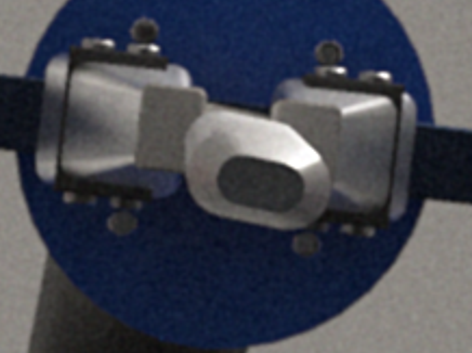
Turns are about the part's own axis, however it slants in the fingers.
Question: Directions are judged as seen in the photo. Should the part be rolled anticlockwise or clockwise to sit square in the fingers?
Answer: anticlockwise
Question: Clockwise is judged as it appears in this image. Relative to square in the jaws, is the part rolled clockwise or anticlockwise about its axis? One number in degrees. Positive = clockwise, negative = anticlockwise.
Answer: 5
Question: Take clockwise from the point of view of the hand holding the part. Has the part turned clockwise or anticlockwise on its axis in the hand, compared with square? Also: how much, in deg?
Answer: anticlockwise, 5 deg
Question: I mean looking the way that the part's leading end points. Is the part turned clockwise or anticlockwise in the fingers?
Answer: anticlockwise
